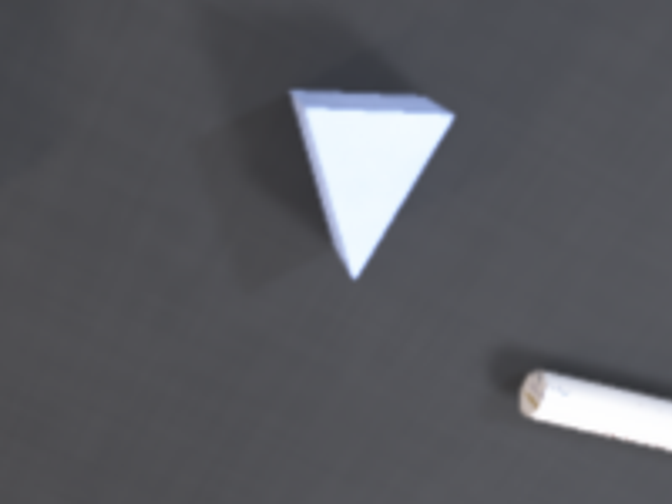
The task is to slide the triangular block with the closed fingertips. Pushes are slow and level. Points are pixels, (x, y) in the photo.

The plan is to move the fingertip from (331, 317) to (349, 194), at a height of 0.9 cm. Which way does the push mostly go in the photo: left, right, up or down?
up

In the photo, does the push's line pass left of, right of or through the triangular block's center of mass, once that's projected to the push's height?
Through it

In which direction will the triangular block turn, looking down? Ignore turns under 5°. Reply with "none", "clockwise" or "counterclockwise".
none
